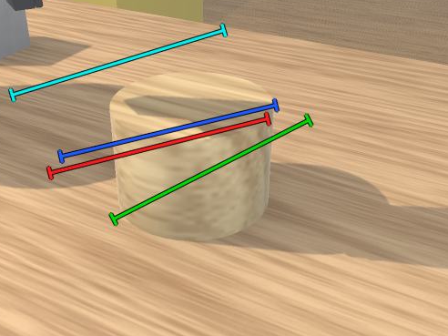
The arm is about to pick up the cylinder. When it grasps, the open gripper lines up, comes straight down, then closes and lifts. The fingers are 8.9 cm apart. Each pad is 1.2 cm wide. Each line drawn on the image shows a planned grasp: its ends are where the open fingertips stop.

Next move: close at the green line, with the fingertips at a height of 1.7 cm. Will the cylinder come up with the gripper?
Yes
